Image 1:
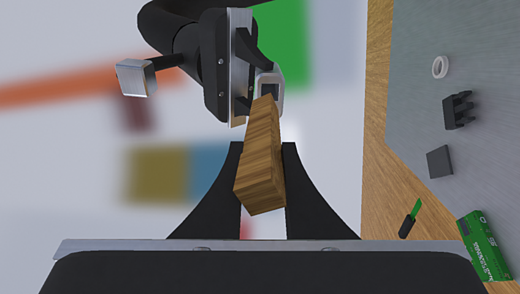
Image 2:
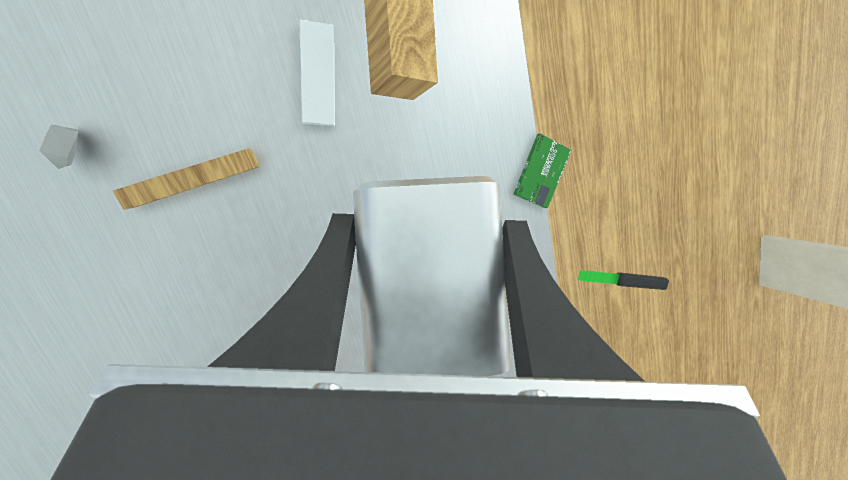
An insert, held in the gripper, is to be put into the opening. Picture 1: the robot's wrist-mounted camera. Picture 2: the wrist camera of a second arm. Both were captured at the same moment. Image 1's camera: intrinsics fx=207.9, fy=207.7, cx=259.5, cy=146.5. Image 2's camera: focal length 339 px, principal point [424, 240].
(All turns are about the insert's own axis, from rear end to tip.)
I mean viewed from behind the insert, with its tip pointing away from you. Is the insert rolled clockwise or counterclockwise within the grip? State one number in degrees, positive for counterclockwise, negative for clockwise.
26
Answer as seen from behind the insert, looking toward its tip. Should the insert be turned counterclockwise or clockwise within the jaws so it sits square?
clockwise
